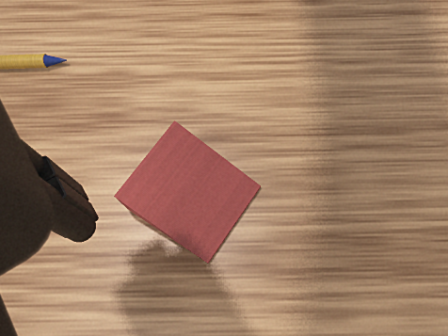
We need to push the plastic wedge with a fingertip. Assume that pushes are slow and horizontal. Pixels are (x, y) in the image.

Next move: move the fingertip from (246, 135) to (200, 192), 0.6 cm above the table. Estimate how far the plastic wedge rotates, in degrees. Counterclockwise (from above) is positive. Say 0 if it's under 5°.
-28
